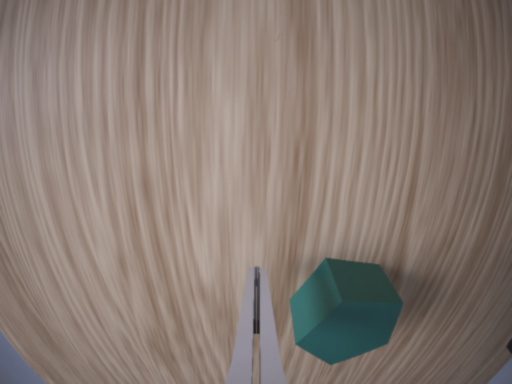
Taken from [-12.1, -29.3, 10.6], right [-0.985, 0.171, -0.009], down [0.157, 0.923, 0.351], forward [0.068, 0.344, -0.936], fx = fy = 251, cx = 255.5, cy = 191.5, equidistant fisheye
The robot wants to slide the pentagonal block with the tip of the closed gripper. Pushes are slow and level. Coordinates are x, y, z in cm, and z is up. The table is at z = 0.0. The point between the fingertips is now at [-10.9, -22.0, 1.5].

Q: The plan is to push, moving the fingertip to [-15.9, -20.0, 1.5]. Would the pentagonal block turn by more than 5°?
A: Yes

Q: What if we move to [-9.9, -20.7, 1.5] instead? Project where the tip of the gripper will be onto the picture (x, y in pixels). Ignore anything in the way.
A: [243, 295]
